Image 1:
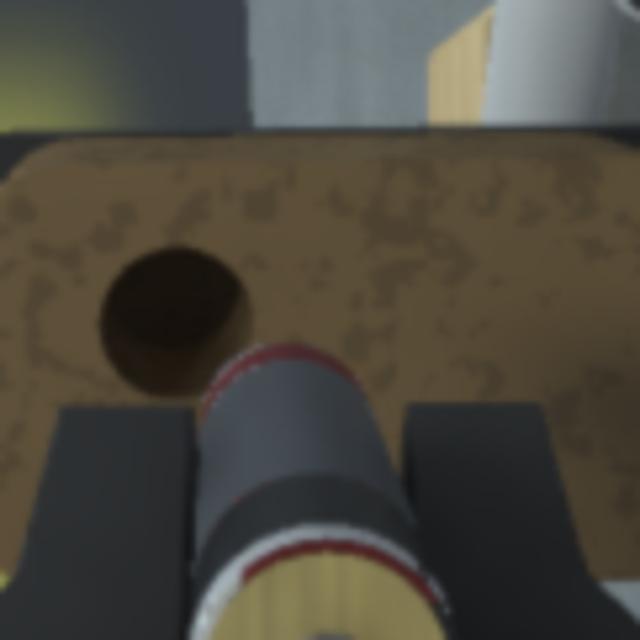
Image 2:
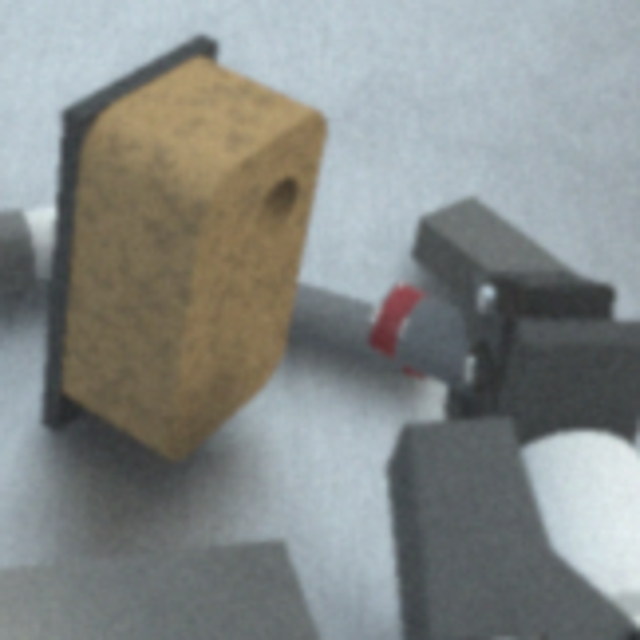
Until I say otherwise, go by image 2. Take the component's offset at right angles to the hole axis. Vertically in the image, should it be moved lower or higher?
Higher

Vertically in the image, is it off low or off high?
Low

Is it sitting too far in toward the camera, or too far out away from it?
Too far out away from it

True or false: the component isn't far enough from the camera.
False

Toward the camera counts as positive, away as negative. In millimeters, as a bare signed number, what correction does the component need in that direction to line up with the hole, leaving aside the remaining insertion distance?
3.1
